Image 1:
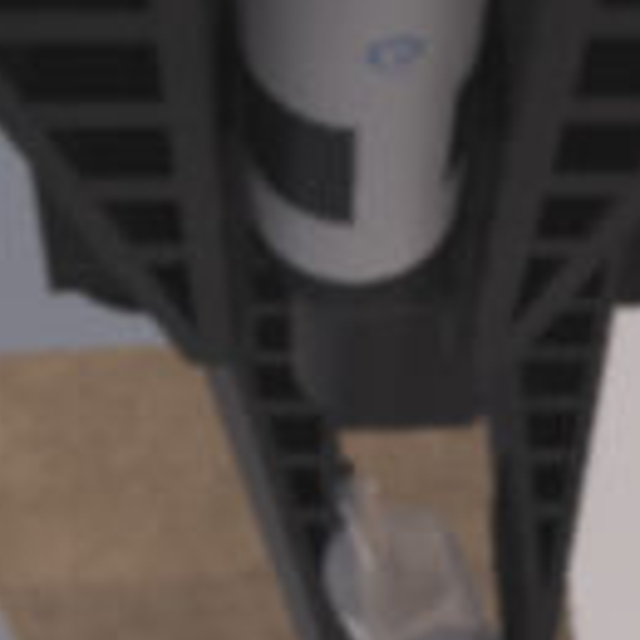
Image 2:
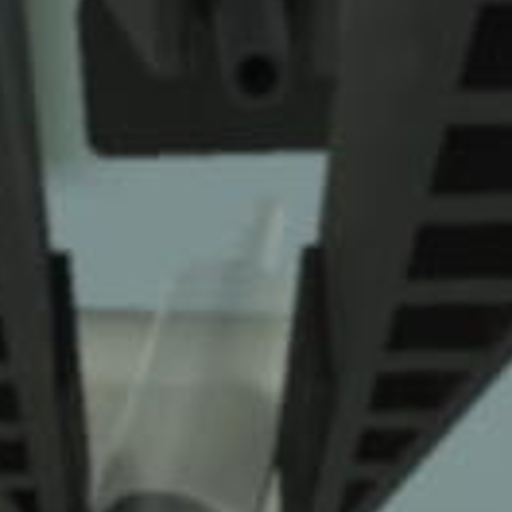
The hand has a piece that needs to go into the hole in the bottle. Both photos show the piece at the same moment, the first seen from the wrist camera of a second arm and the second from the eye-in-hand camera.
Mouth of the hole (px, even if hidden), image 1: (345, 365)
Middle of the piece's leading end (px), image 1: (354, 491)
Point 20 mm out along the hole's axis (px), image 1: (341, 455)
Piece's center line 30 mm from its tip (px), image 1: (414, 611)
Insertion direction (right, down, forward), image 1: [0.02, -0.26, -0.96]
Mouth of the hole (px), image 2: (257, 76)
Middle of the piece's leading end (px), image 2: (267, 210)
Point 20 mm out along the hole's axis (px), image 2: (269, 157)
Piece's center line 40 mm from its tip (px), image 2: (190, 475)
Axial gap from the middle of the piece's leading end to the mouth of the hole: 37.3 mm
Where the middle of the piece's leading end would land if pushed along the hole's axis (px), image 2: (244, 50)
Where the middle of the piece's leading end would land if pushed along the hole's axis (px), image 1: (364, 331)
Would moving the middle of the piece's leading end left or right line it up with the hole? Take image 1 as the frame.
Left
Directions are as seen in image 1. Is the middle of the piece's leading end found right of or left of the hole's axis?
Right
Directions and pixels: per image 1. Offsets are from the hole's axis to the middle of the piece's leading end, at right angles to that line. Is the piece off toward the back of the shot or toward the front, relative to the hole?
Toward the back
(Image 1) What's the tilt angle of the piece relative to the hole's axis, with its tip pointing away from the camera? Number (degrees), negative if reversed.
7.5
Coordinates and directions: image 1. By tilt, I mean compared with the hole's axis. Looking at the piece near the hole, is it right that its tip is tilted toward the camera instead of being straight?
No
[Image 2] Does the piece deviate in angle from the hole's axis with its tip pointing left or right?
Right
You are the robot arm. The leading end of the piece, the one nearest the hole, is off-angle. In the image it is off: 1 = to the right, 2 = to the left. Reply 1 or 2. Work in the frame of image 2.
1
